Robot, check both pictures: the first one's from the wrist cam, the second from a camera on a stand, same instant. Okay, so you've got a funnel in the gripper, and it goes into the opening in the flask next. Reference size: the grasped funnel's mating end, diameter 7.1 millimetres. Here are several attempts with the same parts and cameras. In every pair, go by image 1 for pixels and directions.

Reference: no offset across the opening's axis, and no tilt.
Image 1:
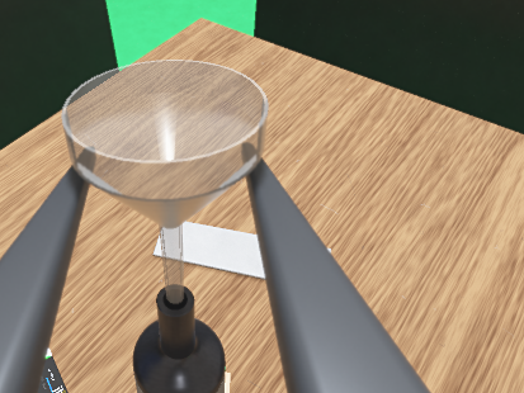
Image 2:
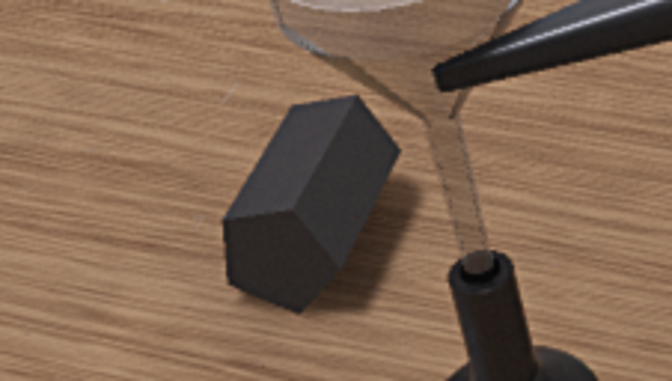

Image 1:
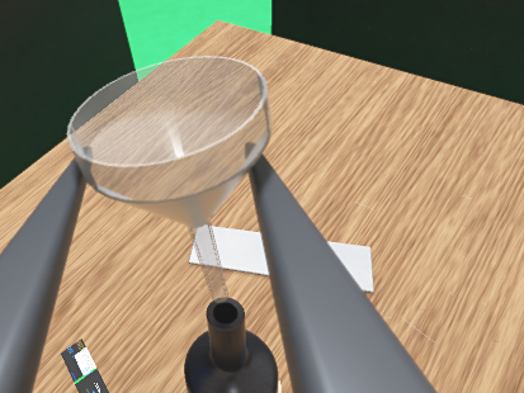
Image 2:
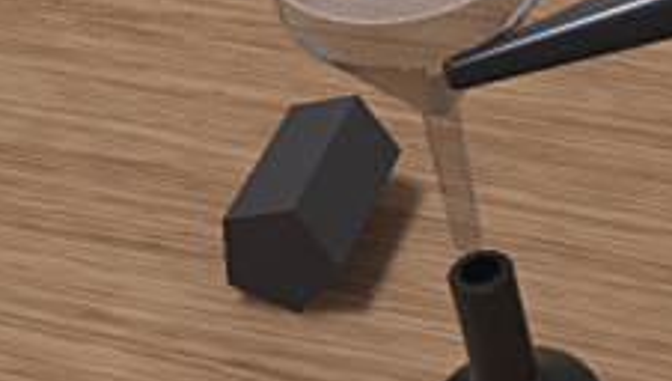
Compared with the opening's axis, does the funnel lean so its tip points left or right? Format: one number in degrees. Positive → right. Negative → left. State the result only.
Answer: 7
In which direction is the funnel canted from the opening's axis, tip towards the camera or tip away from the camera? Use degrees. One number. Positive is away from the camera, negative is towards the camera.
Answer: 0
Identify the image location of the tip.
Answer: (219, 295)
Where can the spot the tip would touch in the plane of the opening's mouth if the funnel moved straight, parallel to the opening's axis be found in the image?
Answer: (221, 310)
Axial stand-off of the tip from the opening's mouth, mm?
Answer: 8 mm

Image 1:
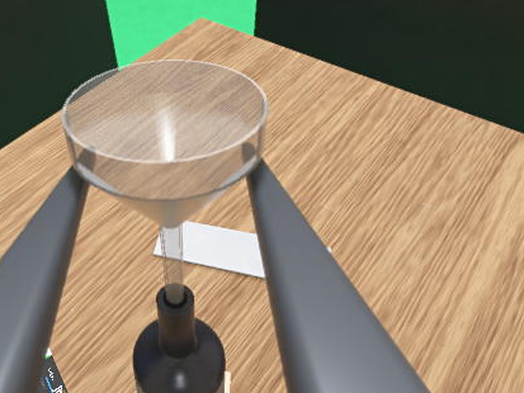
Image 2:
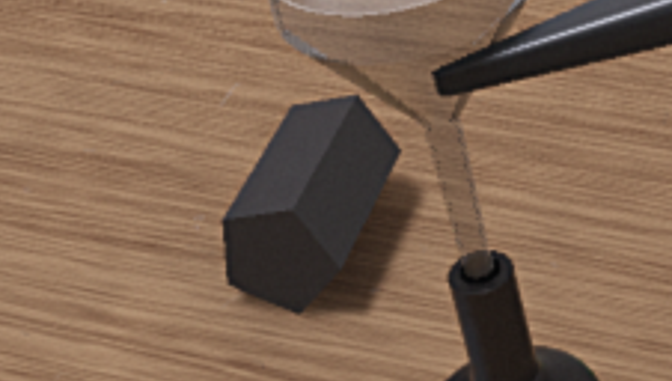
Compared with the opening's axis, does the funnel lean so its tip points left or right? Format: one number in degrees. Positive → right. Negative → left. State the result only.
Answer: 0
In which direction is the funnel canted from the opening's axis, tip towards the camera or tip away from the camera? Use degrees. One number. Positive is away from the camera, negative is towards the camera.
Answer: 0
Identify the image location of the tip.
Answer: (175, 296)
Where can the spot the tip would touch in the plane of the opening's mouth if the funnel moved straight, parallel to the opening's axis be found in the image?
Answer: (175, 297)
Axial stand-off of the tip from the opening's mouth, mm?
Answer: 1 mm
